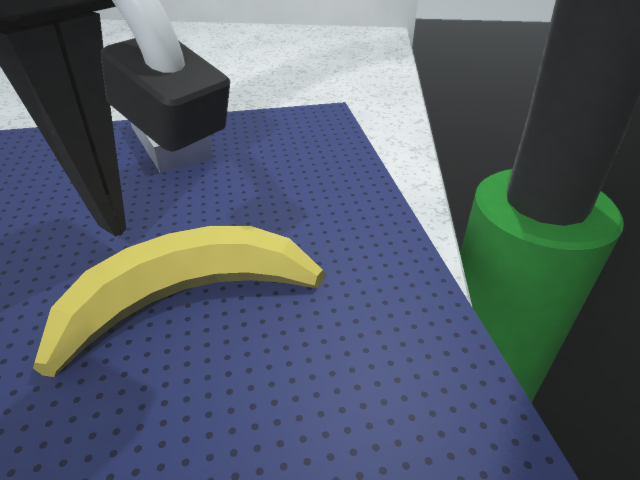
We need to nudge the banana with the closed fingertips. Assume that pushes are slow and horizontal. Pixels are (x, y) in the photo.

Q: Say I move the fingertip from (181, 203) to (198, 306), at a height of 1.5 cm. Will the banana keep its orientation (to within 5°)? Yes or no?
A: No
